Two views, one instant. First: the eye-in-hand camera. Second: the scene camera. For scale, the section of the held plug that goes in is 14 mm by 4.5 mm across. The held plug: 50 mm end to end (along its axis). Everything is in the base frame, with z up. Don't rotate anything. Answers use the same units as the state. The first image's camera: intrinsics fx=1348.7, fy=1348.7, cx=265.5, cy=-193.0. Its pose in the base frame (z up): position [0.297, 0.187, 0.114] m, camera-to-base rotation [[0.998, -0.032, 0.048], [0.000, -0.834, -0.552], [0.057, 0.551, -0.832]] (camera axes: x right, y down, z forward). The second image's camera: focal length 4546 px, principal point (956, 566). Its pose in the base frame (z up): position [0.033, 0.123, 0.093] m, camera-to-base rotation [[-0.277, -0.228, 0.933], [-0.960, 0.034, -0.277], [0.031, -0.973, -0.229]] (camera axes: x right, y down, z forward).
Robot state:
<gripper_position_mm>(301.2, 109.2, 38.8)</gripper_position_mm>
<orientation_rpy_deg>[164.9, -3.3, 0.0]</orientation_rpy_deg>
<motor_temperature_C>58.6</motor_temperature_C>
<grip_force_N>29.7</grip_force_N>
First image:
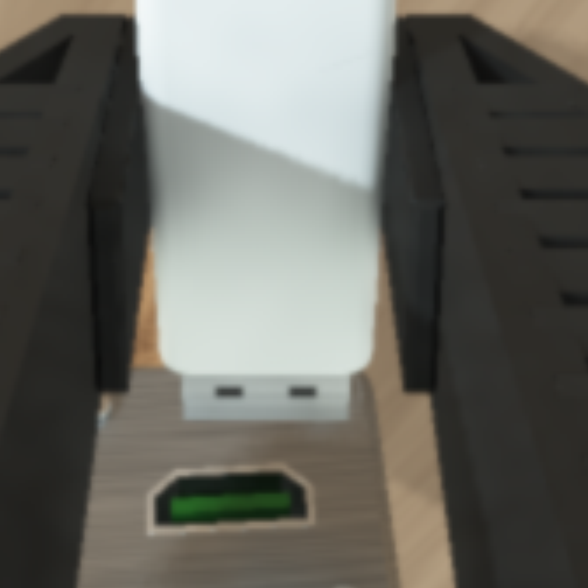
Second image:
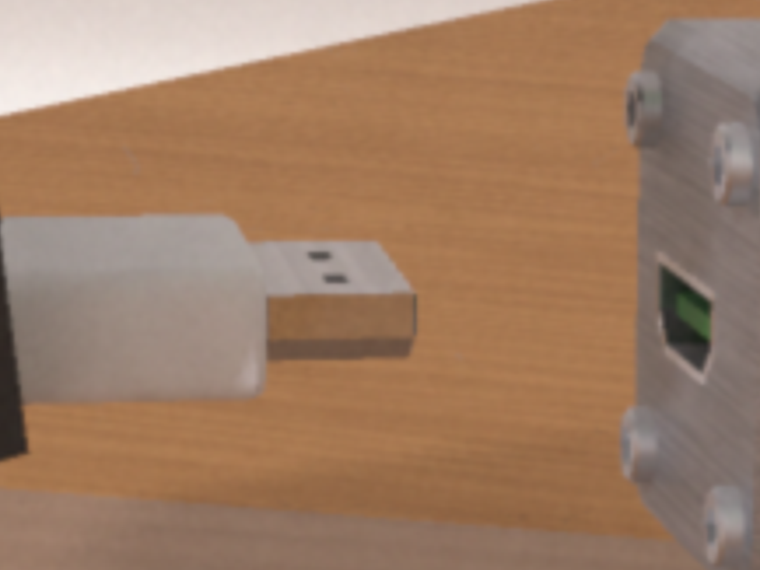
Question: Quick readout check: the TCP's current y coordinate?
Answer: 109.2

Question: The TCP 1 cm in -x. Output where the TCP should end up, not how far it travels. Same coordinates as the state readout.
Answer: (291.2, 109.2, 38.8)

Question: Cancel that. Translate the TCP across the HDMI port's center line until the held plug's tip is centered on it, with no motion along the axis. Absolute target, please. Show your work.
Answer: Now at (301.2, 109.2, 38.8)
Move by (-3.3, 0.0, -0.8)
x: 301.2 - 3.3 = 297.9
y: 109.2 + 0.0 = 109.2
z: 38.8 - 0.8 = 38.0
Final answer: (297.9, 109.2, 38.0)
